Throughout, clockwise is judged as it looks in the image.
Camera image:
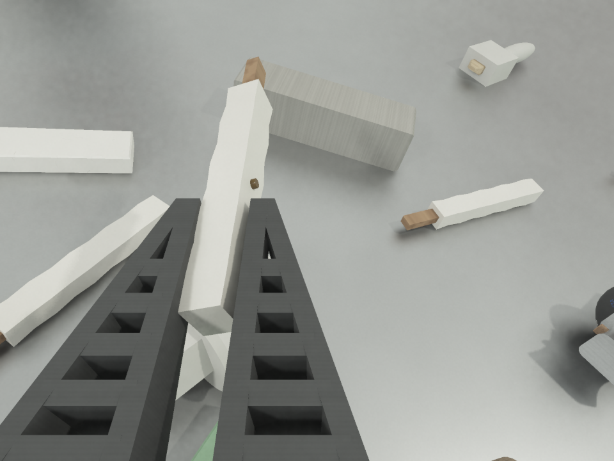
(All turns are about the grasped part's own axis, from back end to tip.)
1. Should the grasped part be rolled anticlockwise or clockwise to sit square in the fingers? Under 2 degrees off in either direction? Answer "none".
Clockwise
